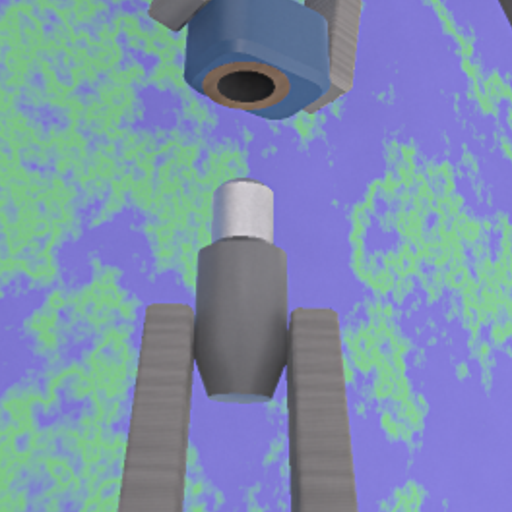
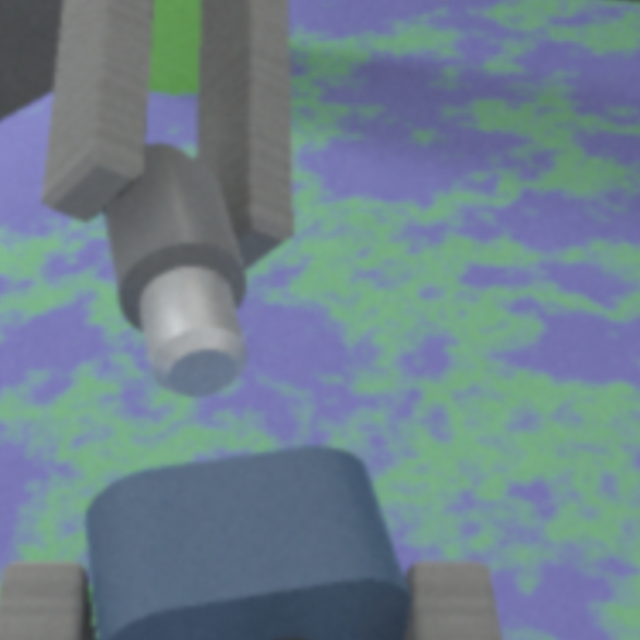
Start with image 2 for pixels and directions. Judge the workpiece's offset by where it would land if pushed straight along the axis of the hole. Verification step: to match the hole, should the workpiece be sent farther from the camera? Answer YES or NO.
NO
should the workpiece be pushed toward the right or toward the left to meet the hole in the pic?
toward the right
